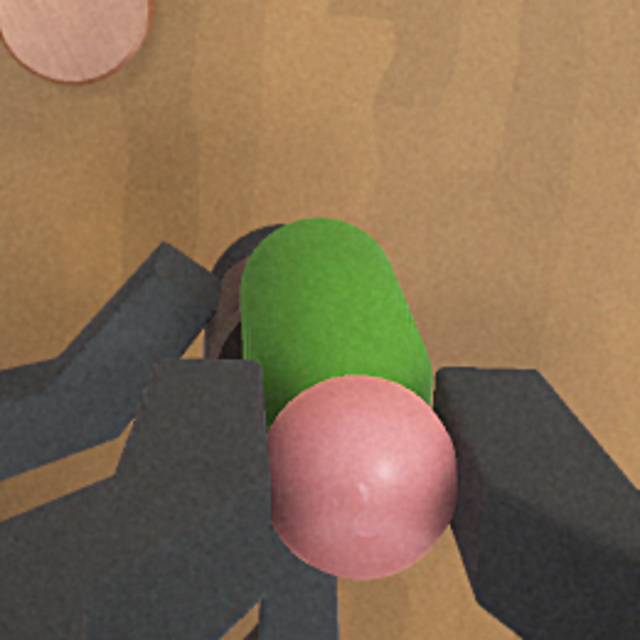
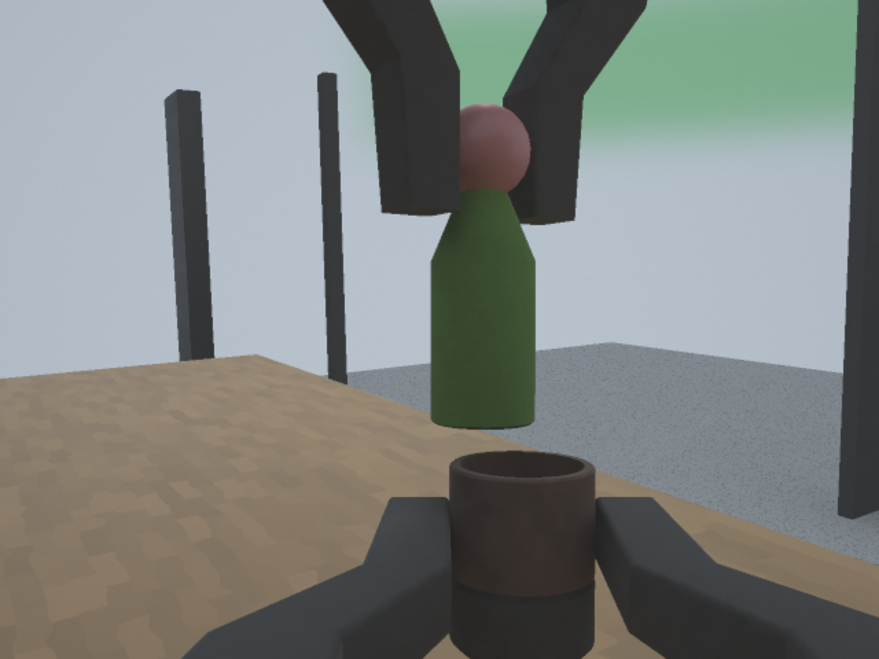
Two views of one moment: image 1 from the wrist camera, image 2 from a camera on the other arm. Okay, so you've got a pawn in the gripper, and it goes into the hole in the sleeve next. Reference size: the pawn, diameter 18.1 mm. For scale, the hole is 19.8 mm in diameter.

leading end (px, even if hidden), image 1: [317, 291]
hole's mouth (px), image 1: [297, 376]
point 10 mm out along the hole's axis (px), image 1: [302, 410]
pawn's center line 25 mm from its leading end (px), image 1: [335, 374]
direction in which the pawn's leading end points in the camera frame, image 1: [0.00, -0.20, 0.98]
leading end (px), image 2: [482, 422]
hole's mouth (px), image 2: [521, 463]
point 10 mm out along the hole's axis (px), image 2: [521, 401]
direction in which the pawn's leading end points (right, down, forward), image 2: [0.00, 1.00, 0.03]
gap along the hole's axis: 4.9 mm
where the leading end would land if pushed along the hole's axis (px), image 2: [482, 450]
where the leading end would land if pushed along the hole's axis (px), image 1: [314, 278]
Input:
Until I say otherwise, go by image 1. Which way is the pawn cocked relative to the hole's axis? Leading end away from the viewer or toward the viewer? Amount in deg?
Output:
0°
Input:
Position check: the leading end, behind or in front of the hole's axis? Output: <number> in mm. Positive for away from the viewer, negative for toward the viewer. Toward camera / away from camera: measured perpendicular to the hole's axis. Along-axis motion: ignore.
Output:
-11.9
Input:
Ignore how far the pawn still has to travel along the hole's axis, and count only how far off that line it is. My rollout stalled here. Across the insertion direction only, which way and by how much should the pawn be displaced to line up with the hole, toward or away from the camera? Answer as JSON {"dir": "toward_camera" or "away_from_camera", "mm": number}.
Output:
{"dir": "away_from_camera", "mm": 11.9}
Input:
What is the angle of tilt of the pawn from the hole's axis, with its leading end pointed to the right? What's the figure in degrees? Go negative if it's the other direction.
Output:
0
